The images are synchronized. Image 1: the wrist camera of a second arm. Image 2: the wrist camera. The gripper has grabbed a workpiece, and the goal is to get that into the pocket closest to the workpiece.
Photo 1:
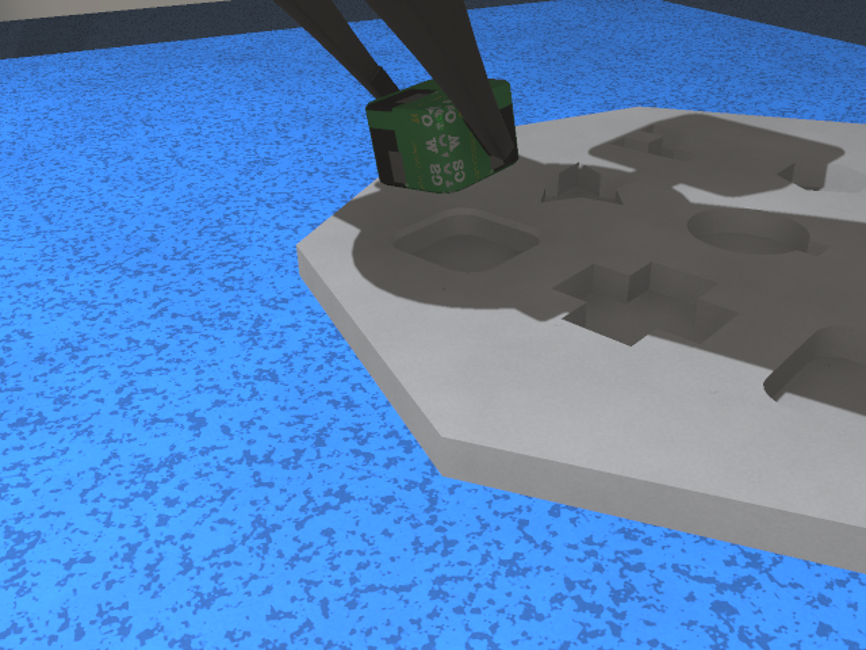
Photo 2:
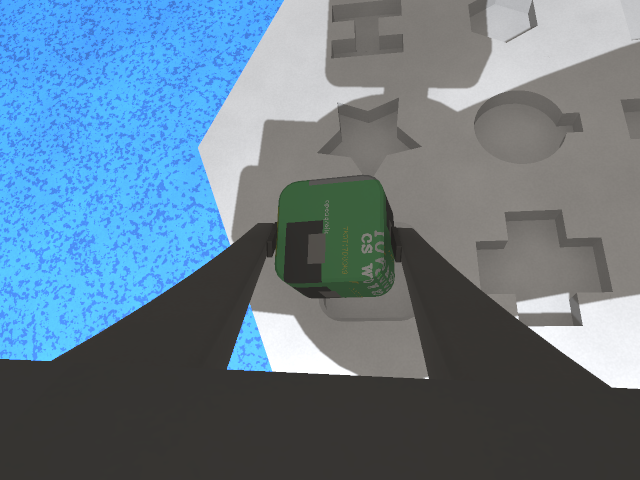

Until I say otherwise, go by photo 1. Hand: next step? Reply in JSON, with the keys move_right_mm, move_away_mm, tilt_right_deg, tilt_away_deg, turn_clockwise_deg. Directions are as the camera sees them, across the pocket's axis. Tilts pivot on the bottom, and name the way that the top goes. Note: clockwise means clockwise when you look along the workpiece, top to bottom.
{"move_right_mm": 4.9, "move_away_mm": -5.4, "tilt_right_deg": 8, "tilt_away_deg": -2, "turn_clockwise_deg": -1}
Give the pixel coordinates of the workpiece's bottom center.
[449, 171]
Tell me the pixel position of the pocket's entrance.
[466, 237]
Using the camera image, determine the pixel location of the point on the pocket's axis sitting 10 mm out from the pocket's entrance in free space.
[466, 206]
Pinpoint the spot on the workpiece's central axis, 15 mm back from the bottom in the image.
[441, 120]
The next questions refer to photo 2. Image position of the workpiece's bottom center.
[345, 250]
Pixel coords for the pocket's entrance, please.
[370, 270]
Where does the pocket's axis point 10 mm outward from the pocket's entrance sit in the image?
[369, 260]
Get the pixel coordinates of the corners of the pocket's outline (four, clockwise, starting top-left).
[324, 228], [416, 224], [421, 316], [322, 317]
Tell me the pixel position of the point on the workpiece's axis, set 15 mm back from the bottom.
[334, 236]
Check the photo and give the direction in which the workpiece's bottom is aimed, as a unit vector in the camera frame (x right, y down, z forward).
[0.28, 0.31, 0.91]
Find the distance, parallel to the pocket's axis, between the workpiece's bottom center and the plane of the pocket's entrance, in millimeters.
19 mm
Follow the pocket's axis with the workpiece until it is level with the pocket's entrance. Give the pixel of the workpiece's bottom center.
[350, 268]
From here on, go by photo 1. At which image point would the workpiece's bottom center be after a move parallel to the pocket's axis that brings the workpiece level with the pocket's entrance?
[449, 230]
